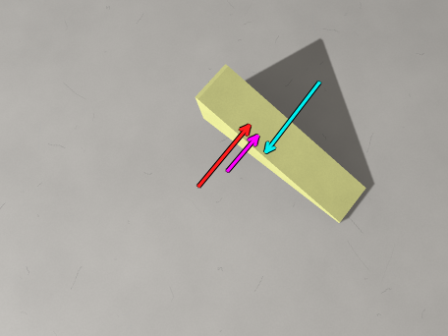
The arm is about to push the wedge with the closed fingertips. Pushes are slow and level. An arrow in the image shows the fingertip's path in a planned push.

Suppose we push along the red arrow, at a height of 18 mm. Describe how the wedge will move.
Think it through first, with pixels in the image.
The push goes from (199, 185) to (248, 125).
In the image, it goes mostly up.
The center of mass is at (263, 133). Projected to the push's height, it's at (263, 127).
The push's line passes left of the center of mass.
Pushing up, left of the center of mass, turns it clockwise.
Answer: It slides, and turns clockwise by about 15° (seen from above).
